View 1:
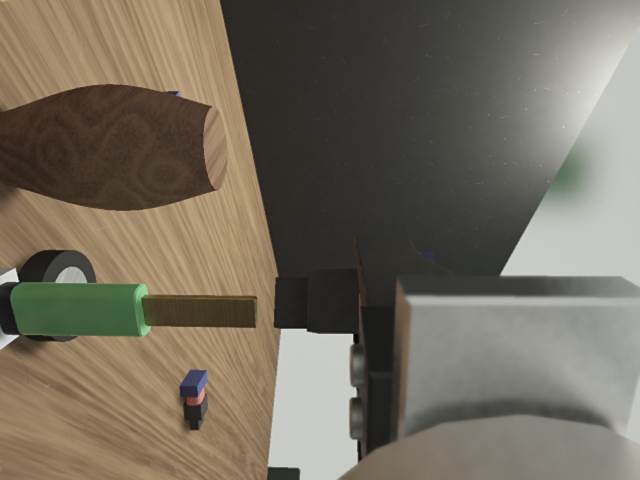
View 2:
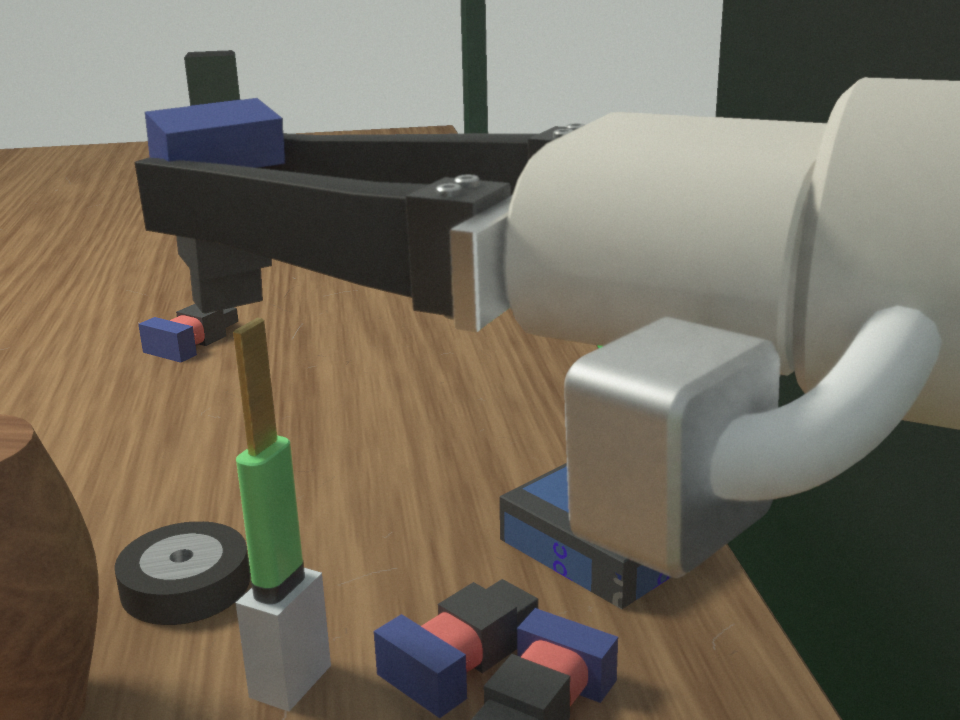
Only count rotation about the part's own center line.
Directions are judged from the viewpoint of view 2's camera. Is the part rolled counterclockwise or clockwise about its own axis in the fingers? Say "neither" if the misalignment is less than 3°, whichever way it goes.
Clockwise
